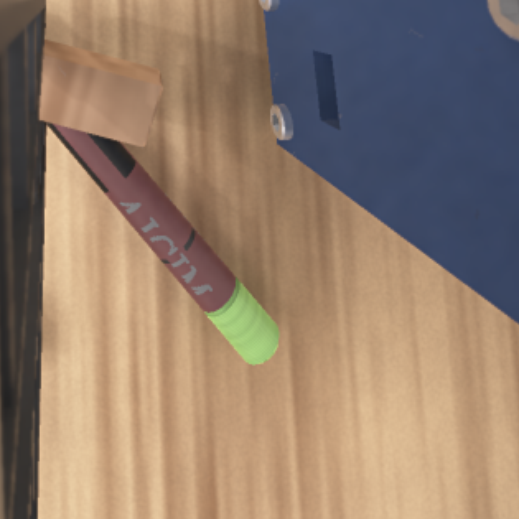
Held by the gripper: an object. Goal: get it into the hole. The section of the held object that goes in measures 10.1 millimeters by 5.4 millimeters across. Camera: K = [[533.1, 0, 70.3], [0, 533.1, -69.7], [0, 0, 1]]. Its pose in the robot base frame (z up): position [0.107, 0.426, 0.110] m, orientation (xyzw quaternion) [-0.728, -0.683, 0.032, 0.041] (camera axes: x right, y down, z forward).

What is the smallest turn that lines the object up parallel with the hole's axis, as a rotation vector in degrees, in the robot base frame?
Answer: [-1, 0, 18]
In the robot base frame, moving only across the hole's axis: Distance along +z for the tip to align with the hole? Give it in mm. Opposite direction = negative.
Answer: -0.4
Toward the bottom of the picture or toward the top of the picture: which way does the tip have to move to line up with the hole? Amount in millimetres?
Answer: up, 1.1 mm
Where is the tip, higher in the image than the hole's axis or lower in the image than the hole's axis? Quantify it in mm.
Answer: lower, 1.1 mm
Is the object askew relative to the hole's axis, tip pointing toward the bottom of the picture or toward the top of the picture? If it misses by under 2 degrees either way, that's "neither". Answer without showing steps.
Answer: down
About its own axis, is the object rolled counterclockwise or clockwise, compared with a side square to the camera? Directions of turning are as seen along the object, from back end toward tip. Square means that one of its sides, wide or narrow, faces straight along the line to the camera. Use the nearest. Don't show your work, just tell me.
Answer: clockwise
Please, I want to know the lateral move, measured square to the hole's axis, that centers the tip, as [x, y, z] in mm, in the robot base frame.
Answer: [-1.0, 0.0, -0.4]
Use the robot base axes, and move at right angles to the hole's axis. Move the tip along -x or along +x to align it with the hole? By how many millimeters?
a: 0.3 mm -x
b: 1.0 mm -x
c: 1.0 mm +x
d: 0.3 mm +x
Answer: b
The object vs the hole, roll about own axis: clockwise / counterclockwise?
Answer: clockwise
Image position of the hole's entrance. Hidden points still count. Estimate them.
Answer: (325, 88)
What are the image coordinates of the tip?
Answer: (153, 108)
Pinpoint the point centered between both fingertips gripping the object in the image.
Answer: (29, 57)
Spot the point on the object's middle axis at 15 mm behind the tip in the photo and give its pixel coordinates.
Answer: (56, 82)
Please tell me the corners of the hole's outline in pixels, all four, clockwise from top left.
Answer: (312, 50), (331, 55), (340, 130), (320, 120)
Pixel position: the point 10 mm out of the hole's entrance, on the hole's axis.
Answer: (260, 93)
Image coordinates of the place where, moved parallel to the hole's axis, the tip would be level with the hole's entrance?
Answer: (327, 96)
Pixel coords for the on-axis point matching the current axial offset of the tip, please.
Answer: (152, 100)
